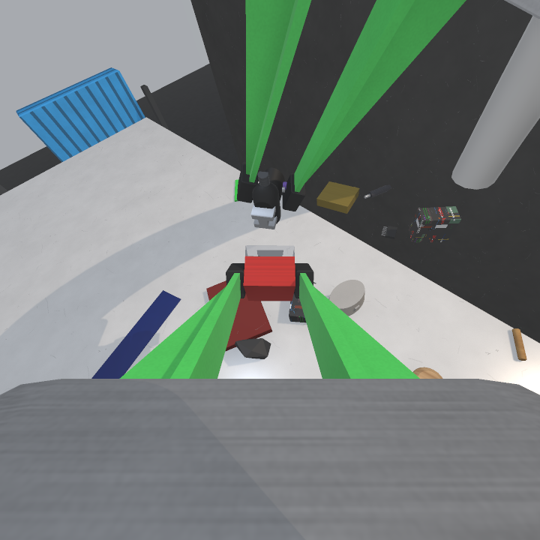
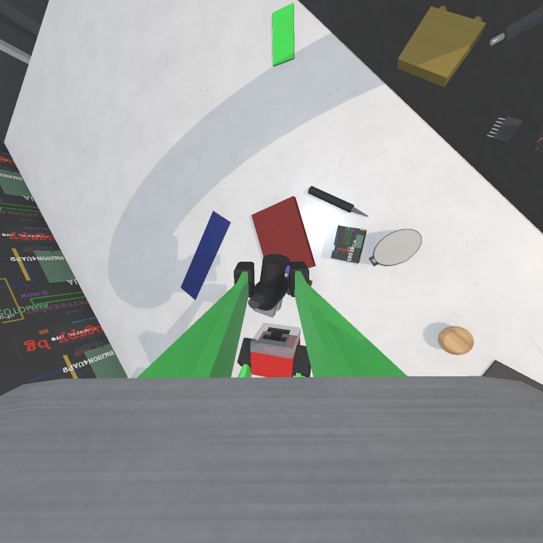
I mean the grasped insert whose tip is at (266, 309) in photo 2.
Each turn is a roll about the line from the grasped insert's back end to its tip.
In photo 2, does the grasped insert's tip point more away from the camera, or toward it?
Away
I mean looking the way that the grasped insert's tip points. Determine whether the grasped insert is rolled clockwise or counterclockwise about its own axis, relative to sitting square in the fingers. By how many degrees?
23° clockwise
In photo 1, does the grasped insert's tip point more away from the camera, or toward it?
Toward
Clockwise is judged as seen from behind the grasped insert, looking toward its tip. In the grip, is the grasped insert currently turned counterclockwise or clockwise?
Clockwise
